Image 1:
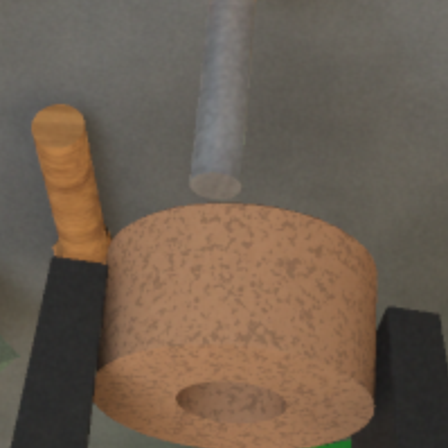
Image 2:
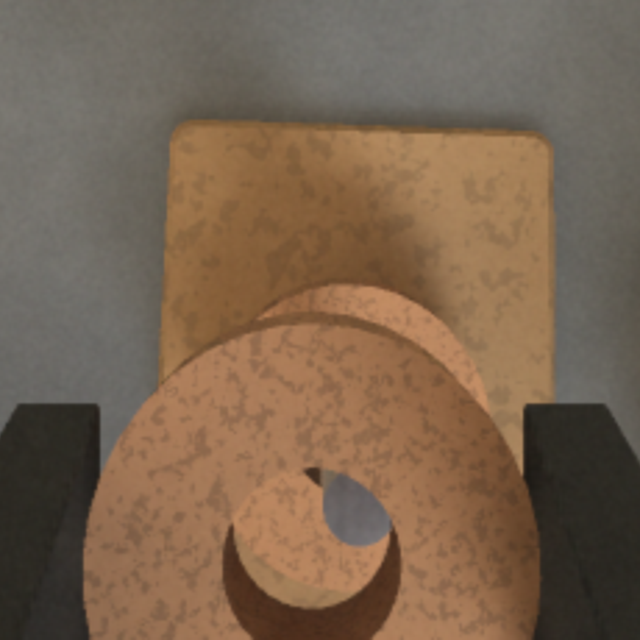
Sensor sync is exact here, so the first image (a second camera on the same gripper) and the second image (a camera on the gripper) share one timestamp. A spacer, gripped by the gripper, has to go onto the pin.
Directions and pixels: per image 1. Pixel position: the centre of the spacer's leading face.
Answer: [241, 268]
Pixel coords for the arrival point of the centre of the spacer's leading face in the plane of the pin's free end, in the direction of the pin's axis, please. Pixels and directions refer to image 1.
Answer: [247, 193]
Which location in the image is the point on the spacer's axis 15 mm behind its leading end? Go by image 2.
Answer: [311, 560]
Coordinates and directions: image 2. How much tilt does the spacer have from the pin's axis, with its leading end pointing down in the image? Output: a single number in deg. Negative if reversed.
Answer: 1
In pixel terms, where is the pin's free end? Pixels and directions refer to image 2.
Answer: [359, 507]
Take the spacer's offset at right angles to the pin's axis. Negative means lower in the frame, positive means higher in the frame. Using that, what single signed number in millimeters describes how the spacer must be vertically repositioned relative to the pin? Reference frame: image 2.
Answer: -0.6 mm
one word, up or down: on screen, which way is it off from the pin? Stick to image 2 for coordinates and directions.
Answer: up
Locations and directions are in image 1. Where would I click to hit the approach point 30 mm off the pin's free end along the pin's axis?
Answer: [193, 431]
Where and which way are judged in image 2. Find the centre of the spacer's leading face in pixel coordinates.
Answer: [311, 521]
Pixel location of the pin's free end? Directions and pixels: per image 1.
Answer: [215, 186]
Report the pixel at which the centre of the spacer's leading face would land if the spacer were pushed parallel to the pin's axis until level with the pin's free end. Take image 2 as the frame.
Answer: [311, 499]
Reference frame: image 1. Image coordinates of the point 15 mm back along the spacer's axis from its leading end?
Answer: [232, 392]
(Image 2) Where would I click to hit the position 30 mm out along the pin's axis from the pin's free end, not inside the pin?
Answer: [372, 591]
